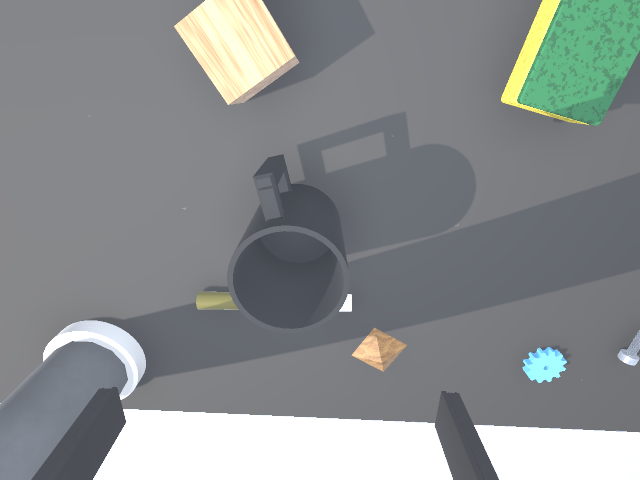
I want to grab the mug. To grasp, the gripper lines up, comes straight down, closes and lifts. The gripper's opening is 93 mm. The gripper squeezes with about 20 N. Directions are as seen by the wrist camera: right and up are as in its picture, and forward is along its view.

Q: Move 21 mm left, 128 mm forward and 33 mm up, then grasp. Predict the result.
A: A finger hits the mug on the way in.
